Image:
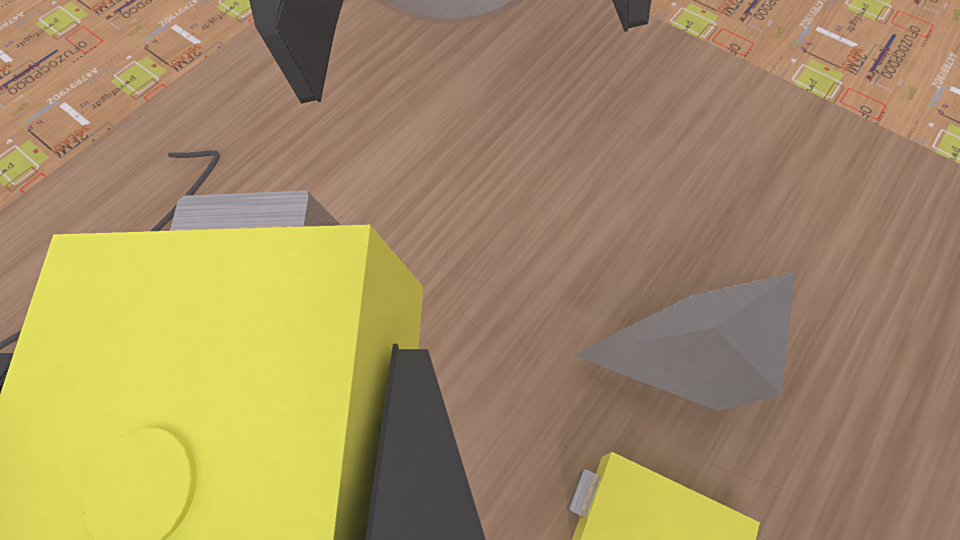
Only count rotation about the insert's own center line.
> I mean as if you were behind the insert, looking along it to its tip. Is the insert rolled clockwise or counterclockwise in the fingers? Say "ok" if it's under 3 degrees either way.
counterclockwise
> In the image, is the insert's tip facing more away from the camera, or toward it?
away
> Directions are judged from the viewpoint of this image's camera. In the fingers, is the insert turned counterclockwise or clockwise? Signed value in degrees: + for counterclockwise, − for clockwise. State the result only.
+8
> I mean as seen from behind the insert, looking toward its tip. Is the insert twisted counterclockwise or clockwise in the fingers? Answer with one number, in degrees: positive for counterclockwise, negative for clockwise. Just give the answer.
+8
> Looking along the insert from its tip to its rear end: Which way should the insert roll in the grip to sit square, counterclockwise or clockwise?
counterclockwise
